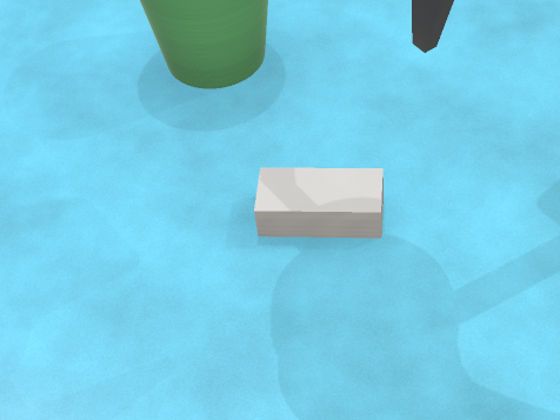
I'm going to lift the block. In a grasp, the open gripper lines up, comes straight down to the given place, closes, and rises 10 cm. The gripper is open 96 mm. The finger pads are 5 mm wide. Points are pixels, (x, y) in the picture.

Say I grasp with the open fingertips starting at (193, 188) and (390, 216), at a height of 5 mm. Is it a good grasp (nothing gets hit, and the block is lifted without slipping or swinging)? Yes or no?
Yes
